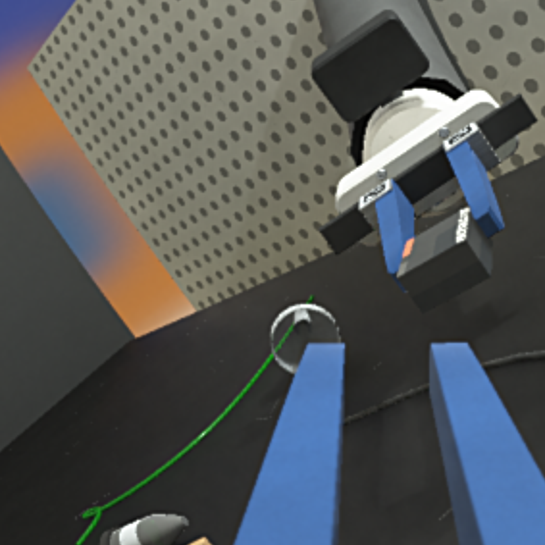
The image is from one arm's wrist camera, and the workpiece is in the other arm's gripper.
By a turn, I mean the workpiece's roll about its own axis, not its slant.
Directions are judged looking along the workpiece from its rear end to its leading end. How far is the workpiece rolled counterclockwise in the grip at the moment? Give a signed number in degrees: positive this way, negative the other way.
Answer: 1
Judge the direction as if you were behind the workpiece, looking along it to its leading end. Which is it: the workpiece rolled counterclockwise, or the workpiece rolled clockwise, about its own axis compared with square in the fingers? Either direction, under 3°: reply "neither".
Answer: neither
